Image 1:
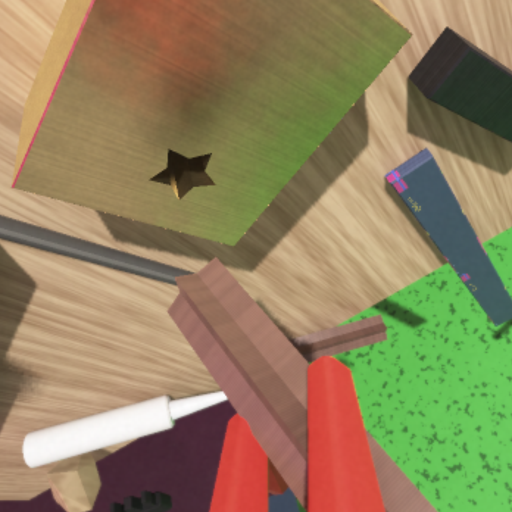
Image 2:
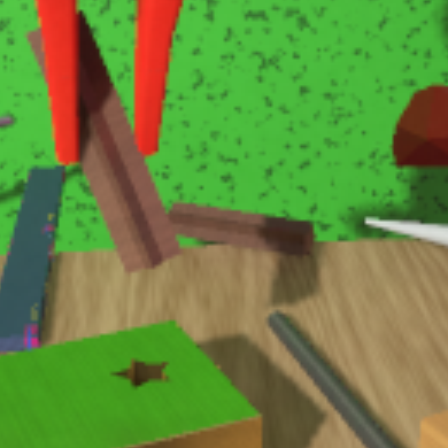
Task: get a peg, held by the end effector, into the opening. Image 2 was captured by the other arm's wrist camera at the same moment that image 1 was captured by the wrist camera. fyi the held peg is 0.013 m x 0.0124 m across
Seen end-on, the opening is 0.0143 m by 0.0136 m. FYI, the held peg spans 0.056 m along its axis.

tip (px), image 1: [198, 287]
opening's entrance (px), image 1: [185, 174]
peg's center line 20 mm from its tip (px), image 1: [263, 369]
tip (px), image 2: [155, 261]
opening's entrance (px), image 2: [143, 372]
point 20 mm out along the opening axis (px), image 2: [138, 291]
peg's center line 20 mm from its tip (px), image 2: [120, 176]
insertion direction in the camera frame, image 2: [0.04, 0.87, 0.49]
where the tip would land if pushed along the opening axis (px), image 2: [160, 366]
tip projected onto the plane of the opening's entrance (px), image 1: [180, 190]
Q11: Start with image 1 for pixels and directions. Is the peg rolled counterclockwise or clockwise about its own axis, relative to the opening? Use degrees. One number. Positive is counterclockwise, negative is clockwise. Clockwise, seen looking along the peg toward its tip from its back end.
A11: 15
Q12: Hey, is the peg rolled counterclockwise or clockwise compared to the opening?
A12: counterclockwise
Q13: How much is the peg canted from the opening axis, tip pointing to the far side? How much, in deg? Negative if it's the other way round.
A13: 3
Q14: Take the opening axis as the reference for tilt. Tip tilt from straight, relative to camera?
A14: 3° away from the camera.
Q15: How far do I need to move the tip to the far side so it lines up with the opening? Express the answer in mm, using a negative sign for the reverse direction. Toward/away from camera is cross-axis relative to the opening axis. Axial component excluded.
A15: -4
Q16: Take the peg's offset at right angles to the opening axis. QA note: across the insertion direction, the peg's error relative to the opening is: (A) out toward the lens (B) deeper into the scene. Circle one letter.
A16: B
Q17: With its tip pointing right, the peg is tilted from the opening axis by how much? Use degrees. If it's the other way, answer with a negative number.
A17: -22
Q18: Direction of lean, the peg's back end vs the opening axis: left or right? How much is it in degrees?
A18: 22° right
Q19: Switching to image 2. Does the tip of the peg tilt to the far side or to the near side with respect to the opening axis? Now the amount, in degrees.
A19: 11° to the near side
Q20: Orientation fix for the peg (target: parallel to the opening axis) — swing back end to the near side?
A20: yes
